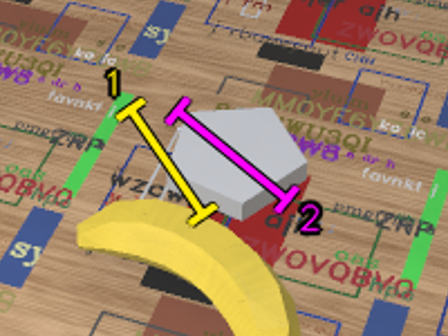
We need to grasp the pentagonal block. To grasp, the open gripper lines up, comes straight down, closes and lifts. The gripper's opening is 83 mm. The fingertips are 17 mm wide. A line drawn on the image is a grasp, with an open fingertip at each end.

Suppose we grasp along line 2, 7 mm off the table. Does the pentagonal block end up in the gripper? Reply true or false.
true
